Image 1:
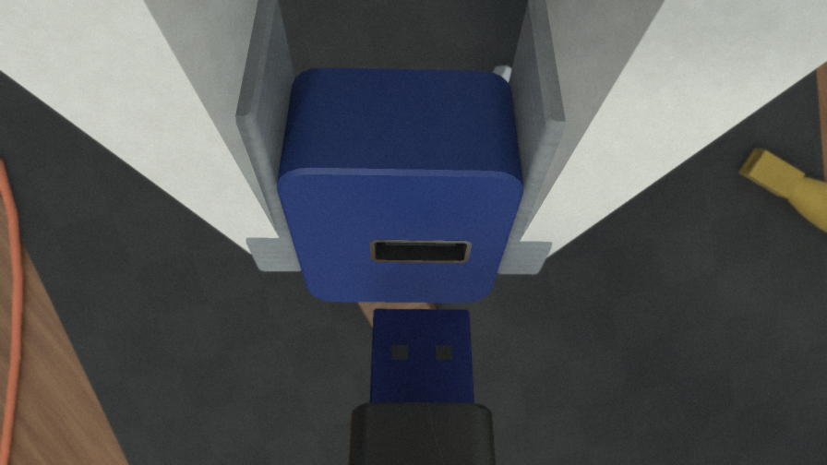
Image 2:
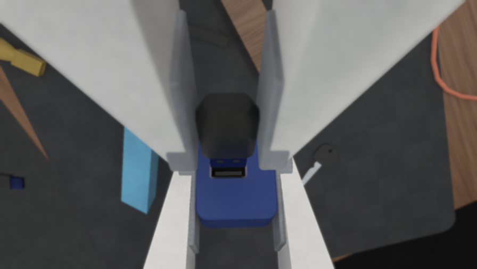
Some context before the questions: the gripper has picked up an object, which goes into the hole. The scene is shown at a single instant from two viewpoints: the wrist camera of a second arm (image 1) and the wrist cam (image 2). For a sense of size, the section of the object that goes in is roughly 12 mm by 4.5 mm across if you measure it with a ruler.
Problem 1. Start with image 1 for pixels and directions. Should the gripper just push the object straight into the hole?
Yes. It's lined up and straight, so slide it straight in.
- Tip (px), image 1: (420, 315)
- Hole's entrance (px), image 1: (420, 251)
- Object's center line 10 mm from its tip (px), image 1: (421, 393)
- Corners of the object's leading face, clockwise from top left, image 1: (373, 307), (469, 308), (465, 322), (374, 321)
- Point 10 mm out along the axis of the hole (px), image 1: (420, 319)
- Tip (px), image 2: (228, 161)
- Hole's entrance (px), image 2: (228, 170)
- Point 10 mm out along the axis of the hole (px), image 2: (228, 160)
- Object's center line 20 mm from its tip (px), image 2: (227, 136)
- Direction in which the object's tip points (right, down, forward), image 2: [-0.02, 0.43, 0.90]
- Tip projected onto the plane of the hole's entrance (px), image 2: (228, 170)
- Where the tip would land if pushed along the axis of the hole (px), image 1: (420, 251)
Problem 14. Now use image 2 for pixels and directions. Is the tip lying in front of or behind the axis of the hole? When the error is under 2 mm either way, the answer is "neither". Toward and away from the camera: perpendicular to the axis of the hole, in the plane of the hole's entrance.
neither
